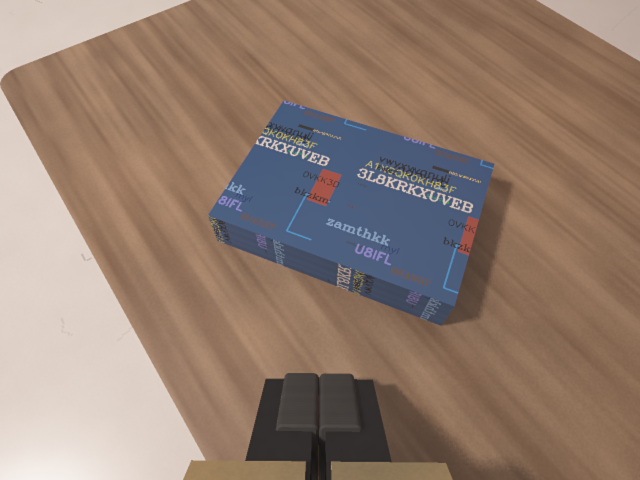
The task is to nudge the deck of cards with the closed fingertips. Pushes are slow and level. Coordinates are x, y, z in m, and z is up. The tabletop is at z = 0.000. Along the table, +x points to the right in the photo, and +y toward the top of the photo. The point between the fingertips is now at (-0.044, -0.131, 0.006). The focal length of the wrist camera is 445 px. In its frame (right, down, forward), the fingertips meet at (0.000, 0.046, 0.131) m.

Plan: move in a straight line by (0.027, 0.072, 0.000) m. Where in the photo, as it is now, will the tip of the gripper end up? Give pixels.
(390, 198)

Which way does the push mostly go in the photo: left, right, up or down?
up

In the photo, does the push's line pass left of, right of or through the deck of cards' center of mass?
Right of it

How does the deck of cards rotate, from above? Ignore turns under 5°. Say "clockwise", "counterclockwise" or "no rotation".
counterclockwise

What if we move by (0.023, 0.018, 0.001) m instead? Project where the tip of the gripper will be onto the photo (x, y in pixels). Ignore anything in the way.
(391, 338)

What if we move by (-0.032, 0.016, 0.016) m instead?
(206, 327)

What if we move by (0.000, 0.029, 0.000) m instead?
(319, 304)

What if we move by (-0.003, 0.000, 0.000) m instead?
(309, 398)
